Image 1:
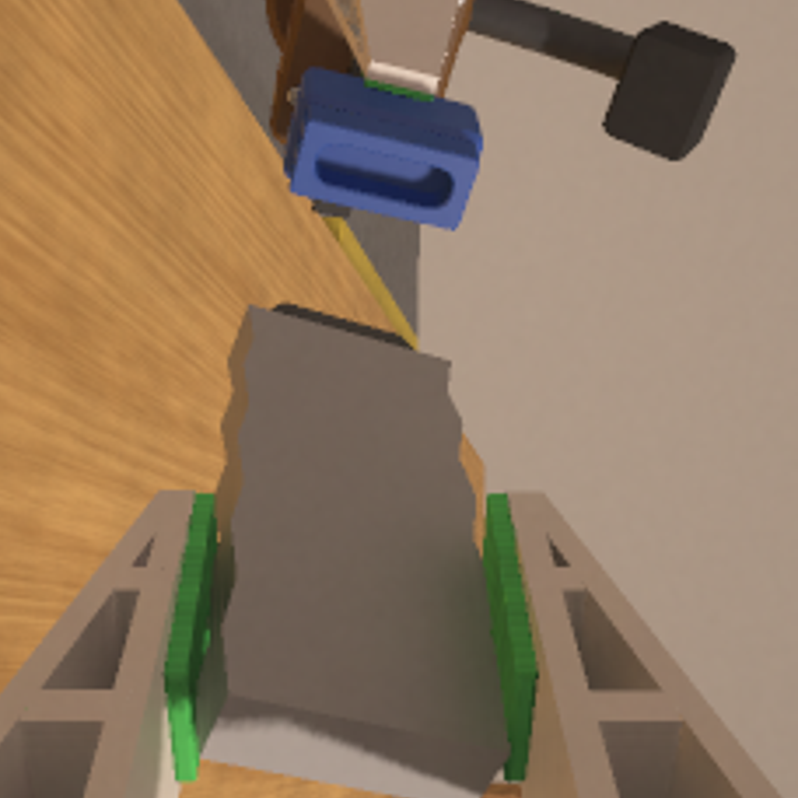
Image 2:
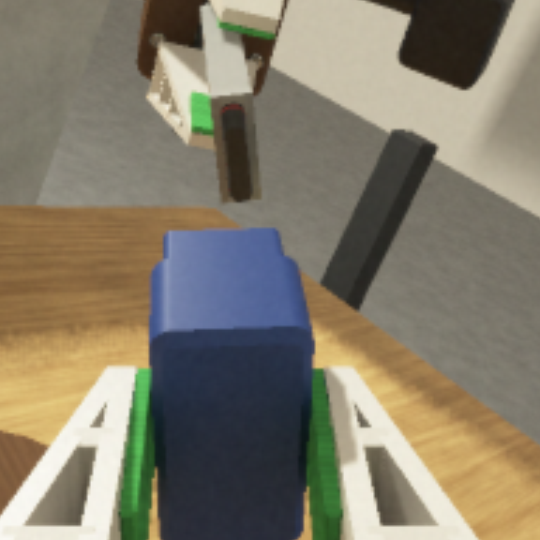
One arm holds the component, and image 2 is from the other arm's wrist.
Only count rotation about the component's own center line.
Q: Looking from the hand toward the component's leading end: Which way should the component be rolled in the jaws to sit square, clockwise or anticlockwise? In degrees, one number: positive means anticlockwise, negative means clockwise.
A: 20
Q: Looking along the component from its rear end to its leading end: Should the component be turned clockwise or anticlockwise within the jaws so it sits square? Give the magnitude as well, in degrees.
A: Anticlockwise, 20°
